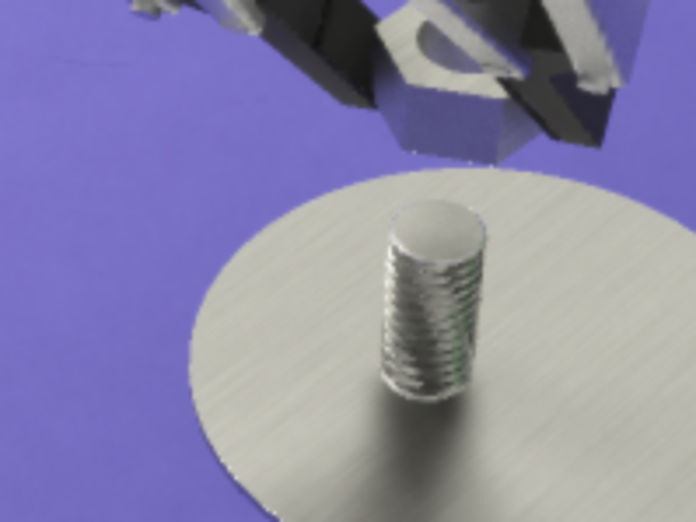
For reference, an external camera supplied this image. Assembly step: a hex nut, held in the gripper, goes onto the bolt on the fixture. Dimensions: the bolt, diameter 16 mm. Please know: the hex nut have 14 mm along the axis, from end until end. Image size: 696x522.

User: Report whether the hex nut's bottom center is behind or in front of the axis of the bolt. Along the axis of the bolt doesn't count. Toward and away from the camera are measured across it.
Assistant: behind
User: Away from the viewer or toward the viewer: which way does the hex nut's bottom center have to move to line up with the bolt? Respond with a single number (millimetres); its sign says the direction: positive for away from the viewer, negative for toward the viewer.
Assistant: -6.0
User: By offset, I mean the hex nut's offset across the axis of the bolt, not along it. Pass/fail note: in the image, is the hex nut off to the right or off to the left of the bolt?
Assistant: Off to the right
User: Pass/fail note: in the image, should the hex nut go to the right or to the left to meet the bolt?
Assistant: To the left
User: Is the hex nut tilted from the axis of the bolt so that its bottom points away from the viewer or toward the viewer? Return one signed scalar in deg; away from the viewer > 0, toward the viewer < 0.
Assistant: -1
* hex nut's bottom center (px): [462, 109]
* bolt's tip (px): [438, 229]
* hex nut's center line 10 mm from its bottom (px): [466, 59]
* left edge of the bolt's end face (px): [393, 225]
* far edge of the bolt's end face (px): [441, 199]
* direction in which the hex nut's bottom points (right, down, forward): [-0.08, 0.76, 0.64]
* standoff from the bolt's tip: 20.2 mm
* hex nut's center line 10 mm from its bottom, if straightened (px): [466, 59]
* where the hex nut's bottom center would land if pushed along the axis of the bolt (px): [453, 206]
